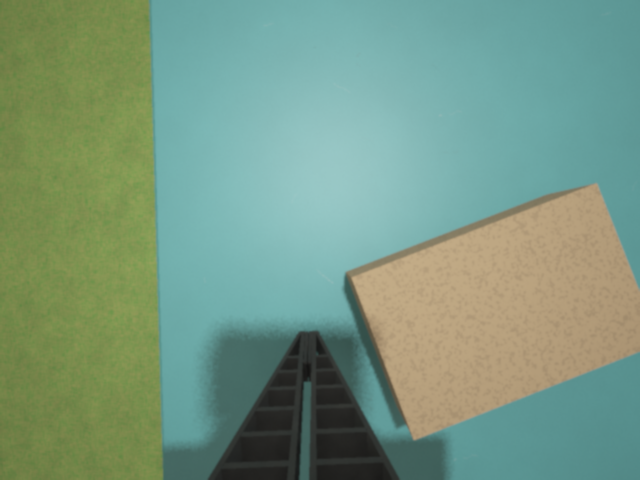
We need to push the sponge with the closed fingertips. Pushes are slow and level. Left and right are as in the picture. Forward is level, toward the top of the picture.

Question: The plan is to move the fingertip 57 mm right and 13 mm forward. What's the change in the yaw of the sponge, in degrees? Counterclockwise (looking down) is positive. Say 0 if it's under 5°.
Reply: 0
